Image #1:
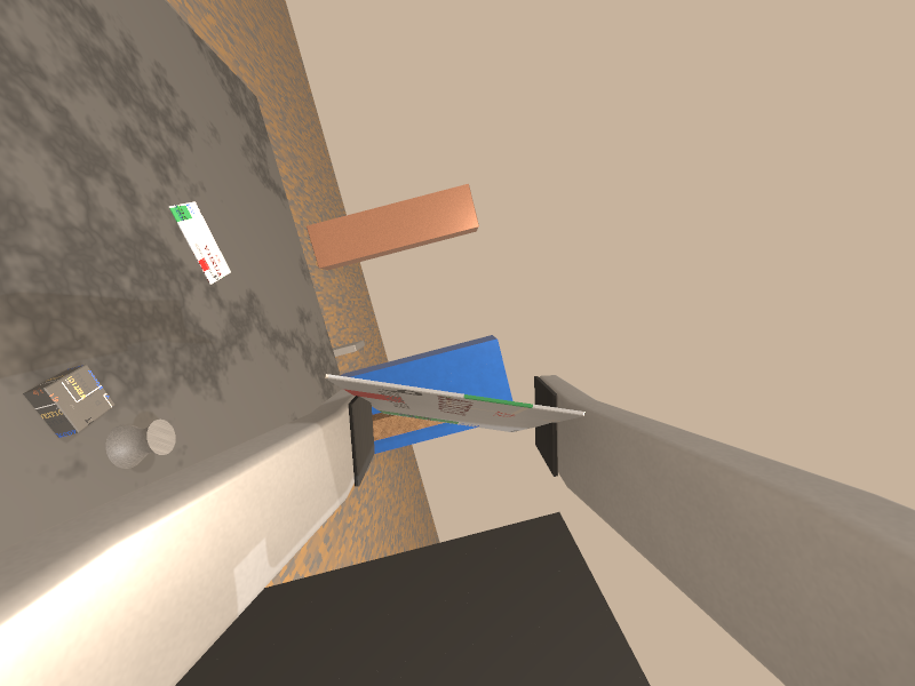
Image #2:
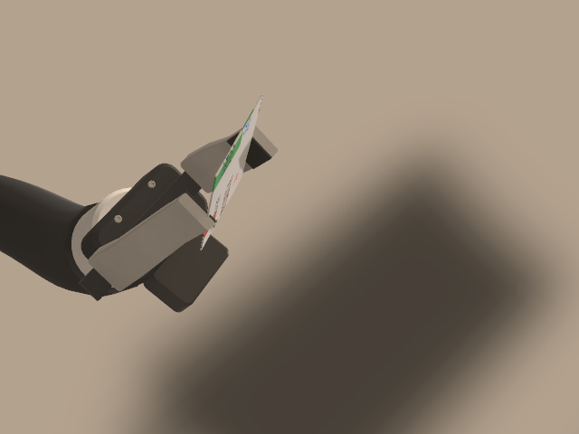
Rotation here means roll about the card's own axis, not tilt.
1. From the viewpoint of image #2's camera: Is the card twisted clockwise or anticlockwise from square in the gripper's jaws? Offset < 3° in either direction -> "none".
Anticlockwise
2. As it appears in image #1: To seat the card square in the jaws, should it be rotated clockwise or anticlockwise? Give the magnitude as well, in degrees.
11° anticlockwise
